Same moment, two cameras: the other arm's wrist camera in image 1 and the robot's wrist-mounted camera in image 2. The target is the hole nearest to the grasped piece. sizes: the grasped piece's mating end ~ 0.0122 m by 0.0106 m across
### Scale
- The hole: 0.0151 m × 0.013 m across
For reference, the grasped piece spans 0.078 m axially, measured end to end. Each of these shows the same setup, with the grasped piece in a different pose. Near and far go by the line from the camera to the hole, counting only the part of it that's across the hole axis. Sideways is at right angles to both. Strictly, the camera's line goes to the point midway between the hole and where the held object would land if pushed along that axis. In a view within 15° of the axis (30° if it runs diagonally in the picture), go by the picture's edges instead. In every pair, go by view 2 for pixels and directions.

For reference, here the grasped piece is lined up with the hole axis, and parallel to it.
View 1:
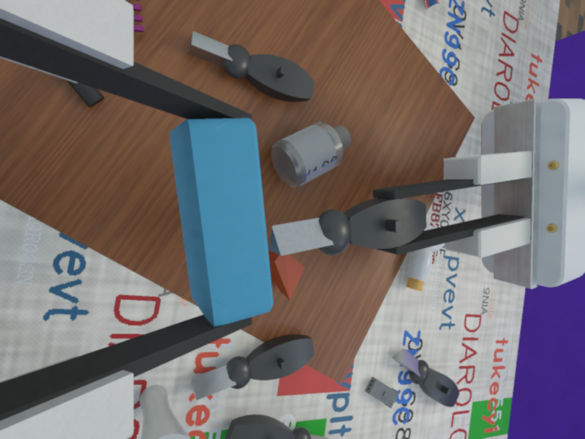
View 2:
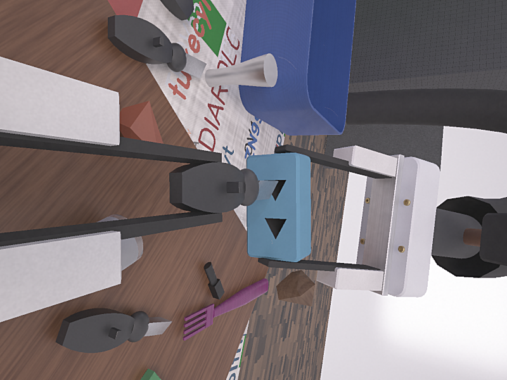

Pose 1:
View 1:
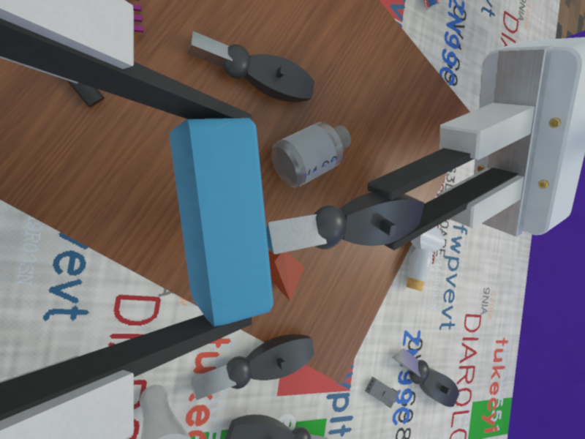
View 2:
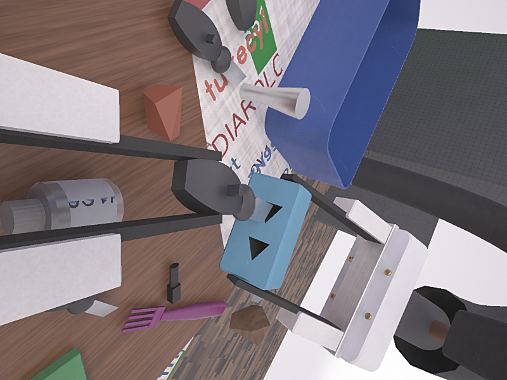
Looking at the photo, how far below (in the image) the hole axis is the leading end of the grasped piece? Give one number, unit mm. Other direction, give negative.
2
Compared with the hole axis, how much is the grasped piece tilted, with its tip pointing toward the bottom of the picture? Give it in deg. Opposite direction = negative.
0
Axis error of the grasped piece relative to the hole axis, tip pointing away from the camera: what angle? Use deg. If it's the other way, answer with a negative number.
0
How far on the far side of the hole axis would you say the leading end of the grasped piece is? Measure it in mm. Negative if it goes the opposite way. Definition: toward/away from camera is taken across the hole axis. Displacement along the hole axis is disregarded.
0
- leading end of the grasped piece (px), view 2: [263, 211]
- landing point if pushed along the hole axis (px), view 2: [267, 213]
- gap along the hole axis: 6 mm
